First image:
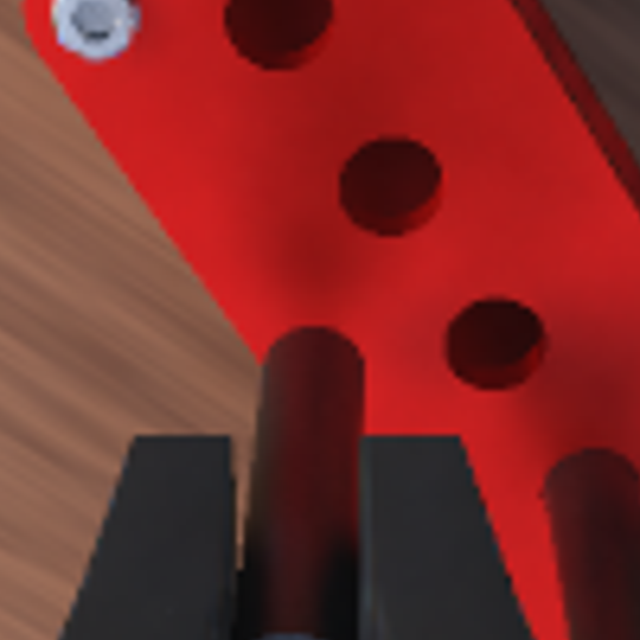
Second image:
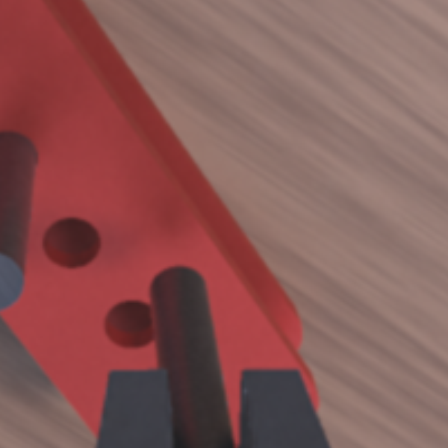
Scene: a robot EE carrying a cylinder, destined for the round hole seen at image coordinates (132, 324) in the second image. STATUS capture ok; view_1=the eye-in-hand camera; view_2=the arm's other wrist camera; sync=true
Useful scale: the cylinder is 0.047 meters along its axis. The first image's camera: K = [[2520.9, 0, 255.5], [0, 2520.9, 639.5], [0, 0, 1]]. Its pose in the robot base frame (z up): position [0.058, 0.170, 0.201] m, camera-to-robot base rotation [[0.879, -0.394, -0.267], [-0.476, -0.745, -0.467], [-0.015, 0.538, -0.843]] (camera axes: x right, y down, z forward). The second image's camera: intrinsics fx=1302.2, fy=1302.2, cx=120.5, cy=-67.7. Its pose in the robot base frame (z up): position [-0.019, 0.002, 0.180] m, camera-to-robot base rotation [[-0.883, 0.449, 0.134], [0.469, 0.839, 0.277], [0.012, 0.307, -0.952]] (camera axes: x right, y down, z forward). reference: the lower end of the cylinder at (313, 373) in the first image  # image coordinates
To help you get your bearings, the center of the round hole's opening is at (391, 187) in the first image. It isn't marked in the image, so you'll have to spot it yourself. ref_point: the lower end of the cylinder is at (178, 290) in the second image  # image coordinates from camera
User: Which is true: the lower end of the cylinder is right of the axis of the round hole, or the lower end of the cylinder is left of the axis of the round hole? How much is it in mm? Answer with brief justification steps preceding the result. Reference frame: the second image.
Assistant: Leading end at (178, 290), round hole at (132, 324)
Gap along the axis ≈ 8.9 mm
Pushed straight in, it lands at (174, 254)
Its miss has a component of 46.8 px right
Scale that way ≈ 7.08 px/mm
Offset = 46.8 / 7.08 = 6.6 mm
Answer: 6.6 mm right
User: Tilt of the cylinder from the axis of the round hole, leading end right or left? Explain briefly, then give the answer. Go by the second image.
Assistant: Leading end at (178, 290)
20 mm back along its center line: (193, 392)
If it were straight, that would be at (187, 386)
The difference has a component of 5.4 px right
At about 8.41 px/mm, that's 5.4 / 8.41 = 0.6 mm
Its back end leans asin(0.6 / 20) = 2° that way, so its leading end points left
Answer: left
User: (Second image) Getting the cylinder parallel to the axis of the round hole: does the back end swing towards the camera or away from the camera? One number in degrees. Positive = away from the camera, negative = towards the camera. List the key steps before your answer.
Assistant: Leading end at (178, 290)
20 mm back along its center line: (193, 392)
If it were straight, that would be at (187, 386)
The difference has a component of 6.9 px away from the camera
At about 7.09 px/mm, that's 6.9 / 7.09 = 1.0 mm
Its back end leans asin(1.0 / 20) = 3° that way, so its leading end points towards the camera
Answer: -3
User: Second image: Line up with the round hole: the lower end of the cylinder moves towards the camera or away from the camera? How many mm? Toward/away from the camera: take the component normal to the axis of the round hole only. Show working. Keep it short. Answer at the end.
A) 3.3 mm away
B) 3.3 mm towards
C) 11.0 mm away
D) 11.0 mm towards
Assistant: The second image: leading end at (178, 290), round hole at (132, 324)
The first image: leading end at (313, 373), round hole at (391, 187)
Let g be the gap along the axis, d the offset away from the second image's camera, and s the offset to the right in the second image
s ≈ 6.6 mm
In the second image it looks -4.1 mm out along the axis: 0.57 g + 0.82 d - 0.02 s = -4.1
In the first image it looks 13.3 mm out along the axis: 0.38 g - 0.92 d - 0.03 s = 13.3
Solving: g = 8.9 mm, d = -11.0 mm
Answer: C
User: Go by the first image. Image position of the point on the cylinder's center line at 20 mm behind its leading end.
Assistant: (304, 491)
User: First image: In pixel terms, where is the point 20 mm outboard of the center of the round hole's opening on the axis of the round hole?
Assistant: (400, 298)
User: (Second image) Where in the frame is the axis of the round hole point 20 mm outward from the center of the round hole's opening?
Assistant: (135, 417)
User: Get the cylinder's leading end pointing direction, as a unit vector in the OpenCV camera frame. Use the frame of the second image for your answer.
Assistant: [-0.05, -0.35, 0.94]
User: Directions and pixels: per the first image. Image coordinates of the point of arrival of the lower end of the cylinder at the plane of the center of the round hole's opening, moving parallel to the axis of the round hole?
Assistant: (313, 323)
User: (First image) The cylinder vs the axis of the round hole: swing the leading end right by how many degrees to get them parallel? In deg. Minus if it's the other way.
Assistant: -2
